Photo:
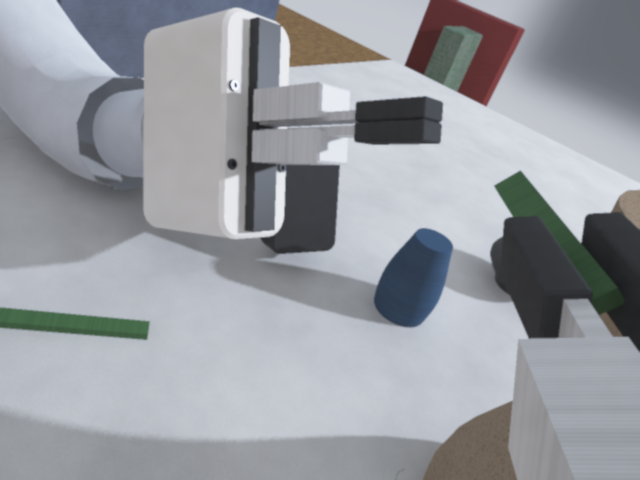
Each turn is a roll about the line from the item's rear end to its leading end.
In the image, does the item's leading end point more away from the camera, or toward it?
away
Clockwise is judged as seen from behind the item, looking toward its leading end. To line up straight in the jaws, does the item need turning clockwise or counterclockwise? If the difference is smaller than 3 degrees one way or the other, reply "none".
clockwise
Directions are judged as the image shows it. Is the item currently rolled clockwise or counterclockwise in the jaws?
counterclockwise
